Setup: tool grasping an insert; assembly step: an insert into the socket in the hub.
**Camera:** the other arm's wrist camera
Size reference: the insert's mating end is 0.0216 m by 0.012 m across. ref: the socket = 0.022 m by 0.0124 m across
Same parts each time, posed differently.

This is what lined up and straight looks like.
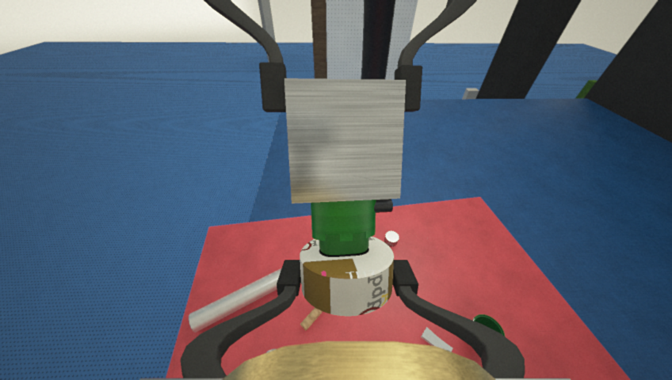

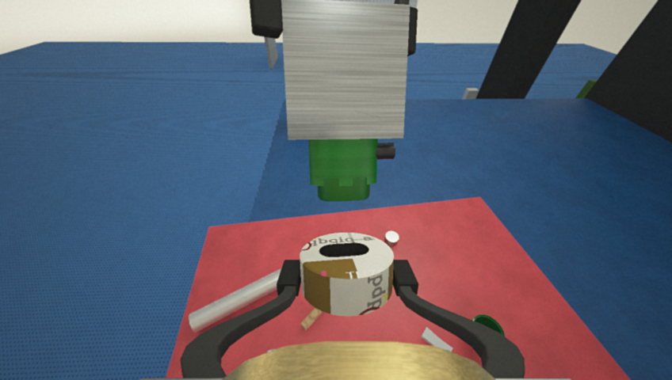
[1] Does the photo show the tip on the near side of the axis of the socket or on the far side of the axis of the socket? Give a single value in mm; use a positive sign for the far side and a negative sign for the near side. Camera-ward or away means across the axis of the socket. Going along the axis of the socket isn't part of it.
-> 0
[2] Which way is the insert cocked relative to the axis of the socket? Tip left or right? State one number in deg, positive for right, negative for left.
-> 0
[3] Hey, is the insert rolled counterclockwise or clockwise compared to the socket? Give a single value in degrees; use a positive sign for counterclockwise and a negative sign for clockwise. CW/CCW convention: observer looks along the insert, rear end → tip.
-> 0
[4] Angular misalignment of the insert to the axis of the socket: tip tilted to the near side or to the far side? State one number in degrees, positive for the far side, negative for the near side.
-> 0
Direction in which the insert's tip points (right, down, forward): [0.01, 0.98, 0.22]

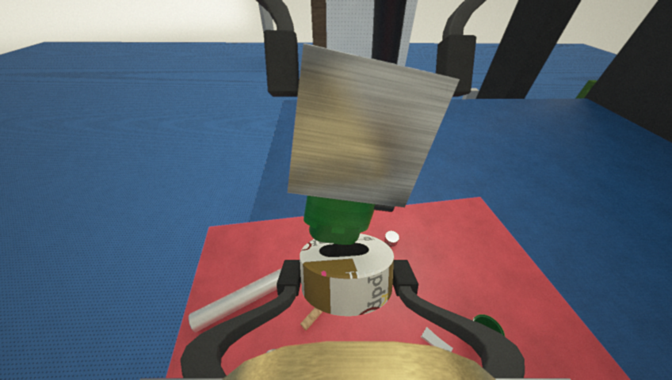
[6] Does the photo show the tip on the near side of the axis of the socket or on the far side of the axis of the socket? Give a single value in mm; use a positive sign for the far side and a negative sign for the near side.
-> -1
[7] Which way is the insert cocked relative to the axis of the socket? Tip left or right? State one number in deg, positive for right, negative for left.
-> -12
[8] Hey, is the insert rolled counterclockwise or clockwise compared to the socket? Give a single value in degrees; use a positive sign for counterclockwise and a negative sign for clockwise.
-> -1
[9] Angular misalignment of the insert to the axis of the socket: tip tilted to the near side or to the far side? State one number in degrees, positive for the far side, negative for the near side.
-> +18
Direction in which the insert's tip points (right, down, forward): [-0.19, 0.84, 0.51]

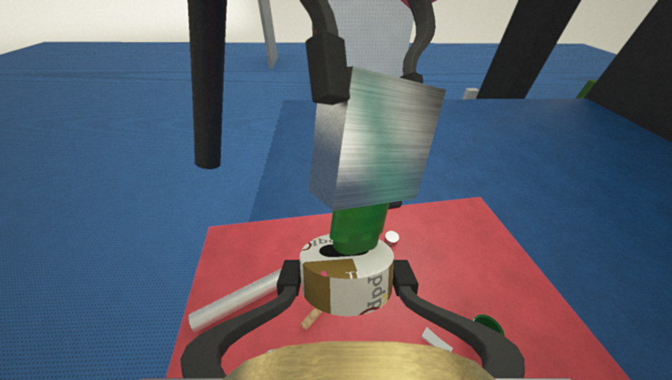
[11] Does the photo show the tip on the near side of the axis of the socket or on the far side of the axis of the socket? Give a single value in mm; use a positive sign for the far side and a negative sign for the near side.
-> +1
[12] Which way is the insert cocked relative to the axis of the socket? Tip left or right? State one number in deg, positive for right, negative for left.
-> -9
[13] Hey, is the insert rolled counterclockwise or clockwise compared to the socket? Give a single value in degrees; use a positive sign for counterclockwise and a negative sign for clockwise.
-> +25
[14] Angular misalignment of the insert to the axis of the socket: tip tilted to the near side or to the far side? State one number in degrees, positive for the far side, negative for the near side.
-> +7
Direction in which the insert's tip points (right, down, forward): [-0.13, 0.93, 0.35]

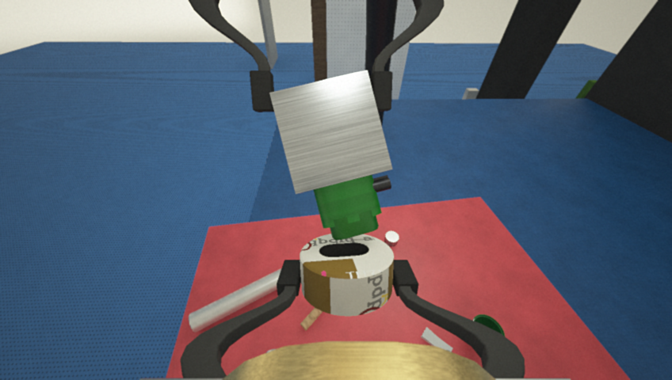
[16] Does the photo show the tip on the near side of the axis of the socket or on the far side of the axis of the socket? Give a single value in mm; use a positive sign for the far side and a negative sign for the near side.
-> +5
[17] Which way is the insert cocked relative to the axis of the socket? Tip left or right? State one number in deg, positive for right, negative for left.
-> +14
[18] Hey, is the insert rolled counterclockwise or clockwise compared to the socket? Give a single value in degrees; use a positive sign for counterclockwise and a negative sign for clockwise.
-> -2
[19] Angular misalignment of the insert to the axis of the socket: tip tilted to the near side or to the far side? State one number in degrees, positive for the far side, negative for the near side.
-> -12
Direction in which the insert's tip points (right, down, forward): [0.25, 0.97, 0.01]
